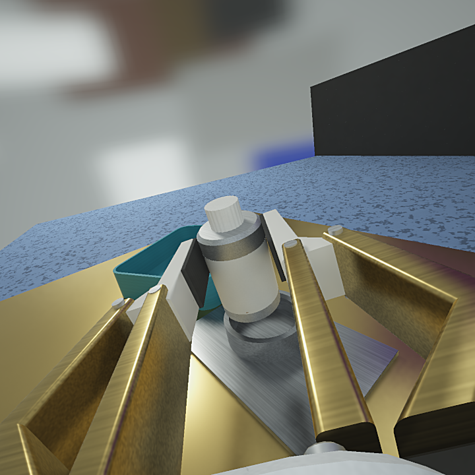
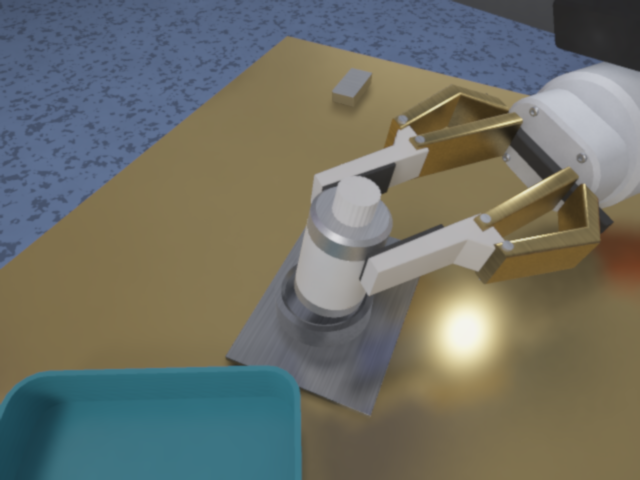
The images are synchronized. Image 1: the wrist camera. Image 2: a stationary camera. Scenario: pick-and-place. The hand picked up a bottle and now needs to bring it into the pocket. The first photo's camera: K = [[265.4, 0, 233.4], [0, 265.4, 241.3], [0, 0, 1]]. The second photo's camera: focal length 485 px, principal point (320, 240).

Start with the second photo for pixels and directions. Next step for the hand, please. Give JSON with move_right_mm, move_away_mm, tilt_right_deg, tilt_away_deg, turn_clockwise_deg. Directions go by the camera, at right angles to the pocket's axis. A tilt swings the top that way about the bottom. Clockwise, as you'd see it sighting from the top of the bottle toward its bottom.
{"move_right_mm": -2.3, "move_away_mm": 5.7, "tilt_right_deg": -8, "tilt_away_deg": 1, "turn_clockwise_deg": 0}
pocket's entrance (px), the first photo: (264, 312)
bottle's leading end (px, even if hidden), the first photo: (252, 302)
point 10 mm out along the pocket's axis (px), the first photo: (261, 299)
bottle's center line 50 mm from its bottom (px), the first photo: (230, 233)
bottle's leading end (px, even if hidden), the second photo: (328, 289)
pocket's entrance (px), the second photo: (324, 289)
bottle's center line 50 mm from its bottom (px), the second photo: (349, 221)
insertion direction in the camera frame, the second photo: [-0.02, 0.68, 0.73]
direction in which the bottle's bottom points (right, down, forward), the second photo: [-0.17, 0.65, 0.74]
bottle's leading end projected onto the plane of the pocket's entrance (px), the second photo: (328, 298)
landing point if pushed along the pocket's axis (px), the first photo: (254, 312)
